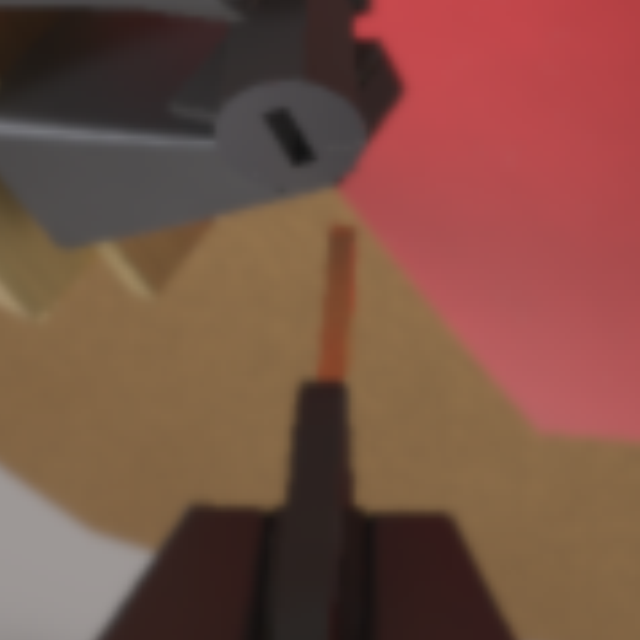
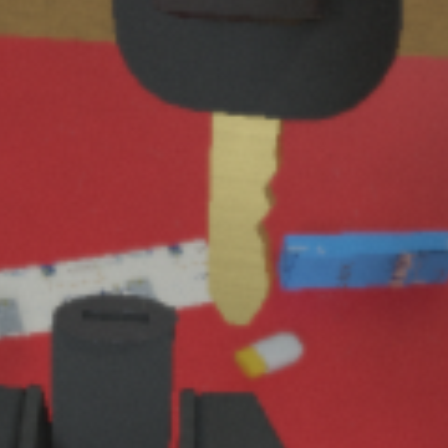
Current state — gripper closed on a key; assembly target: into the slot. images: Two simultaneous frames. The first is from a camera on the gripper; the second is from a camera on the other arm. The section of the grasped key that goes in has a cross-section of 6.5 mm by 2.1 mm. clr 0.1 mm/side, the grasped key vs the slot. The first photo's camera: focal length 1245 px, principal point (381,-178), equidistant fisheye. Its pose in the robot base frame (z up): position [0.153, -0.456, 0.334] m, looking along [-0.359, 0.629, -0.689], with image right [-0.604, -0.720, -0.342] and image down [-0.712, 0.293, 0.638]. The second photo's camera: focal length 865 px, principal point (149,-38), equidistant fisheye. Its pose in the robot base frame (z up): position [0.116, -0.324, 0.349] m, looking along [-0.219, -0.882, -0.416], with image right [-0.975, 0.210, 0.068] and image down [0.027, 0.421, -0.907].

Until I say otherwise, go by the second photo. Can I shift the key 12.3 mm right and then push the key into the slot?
No. That move goes the wrong way. Swing the key's back end 3° away from the camera, pivoting on its tip. Roll it 20° counterclockwise, as seen from its back end. Move the key 12.3 mm left. Then guide it straight in.
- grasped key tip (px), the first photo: (344,231)
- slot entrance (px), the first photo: (290,137)
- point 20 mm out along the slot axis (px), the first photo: (282,330)
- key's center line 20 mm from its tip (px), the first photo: (331,422)
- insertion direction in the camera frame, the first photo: [-0.03, -0.49, 0.87]
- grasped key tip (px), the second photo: (240,319)
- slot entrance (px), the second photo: (115,316)
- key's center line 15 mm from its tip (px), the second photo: (247,176)
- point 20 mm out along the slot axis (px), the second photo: (118,120)
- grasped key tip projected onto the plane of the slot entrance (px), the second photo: (240,321)
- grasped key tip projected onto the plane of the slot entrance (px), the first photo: (344,229)
